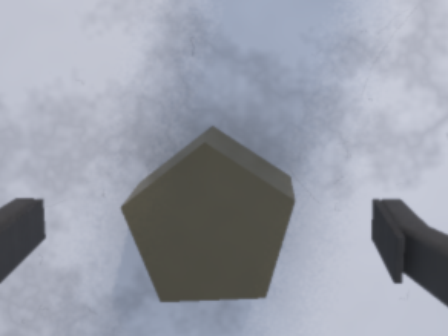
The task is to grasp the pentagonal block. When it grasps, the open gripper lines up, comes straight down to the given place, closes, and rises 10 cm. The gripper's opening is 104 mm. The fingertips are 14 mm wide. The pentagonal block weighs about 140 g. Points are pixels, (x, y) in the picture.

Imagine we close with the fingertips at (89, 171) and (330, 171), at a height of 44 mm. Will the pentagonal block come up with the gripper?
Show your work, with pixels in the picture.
Way in: clear.
Between the pads: nothing. They close 8 mm short of it.
Answer: No.
